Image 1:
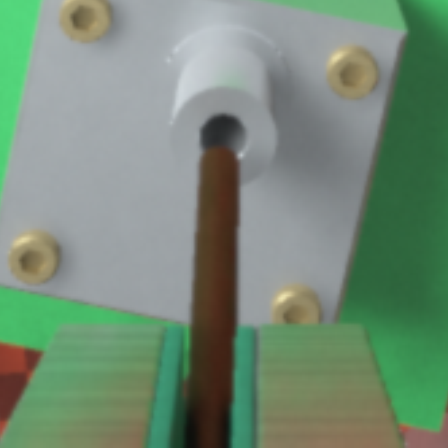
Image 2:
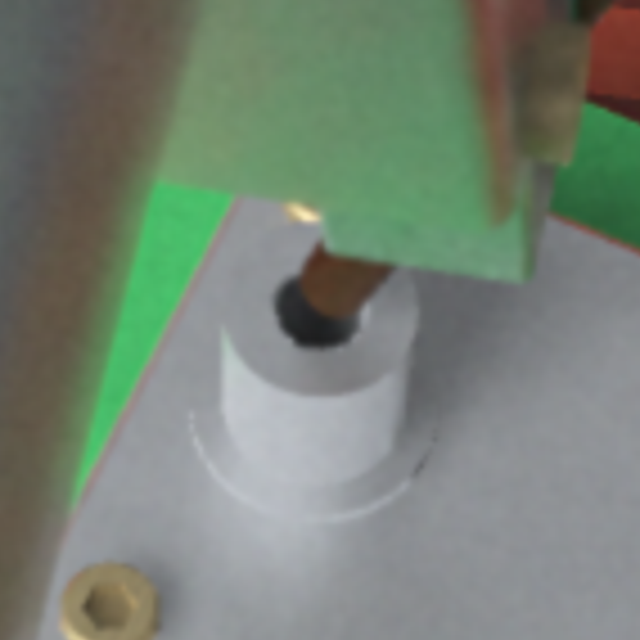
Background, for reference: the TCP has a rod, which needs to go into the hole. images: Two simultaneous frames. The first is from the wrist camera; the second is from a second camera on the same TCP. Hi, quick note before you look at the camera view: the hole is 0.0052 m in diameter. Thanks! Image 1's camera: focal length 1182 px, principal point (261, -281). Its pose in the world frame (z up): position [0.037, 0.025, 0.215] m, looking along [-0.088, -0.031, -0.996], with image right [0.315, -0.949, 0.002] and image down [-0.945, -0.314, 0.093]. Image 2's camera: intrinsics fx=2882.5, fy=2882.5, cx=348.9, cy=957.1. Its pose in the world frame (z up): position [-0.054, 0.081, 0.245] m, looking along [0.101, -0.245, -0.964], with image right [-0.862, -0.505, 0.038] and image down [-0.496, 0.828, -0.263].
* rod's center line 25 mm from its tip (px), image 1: (211, 382)
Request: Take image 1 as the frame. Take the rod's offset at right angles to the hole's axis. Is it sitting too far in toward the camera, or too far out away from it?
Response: Too far out away from it
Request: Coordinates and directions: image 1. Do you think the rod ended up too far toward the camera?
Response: No
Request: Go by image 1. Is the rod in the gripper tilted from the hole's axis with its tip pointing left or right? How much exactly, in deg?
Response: left, 1.5°
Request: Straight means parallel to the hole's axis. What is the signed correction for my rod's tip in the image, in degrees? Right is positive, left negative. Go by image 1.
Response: 1.5°
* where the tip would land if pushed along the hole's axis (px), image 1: (220, 145)
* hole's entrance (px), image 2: (320, 307)
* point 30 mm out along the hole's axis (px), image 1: (211, 304)
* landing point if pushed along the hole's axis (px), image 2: (333, 315)
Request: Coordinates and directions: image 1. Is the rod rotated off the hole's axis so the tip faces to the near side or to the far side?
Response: near side
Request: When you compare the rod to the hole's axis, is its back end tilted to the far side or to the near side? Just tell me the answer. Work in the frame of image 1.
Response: far side
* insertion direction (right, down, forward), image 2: [-0.04, 0.26, 0.96]
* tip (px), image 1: (219, 162)
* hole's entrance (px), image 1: (223, 138)
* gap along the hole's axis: 0.0038 m
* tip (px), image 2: (335, 282)
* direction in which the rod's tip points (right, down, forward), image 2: [-0.33, 0.19, 0.93]
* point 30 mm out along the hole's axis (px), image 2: (338, 3)
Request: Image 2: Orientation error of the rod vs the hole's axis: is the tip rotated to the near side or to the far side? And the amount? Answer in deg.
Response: Hard to tell from this view: somewhere between 23.0° to the near side and 7.0° to the far side. A closer look or another angle would help.
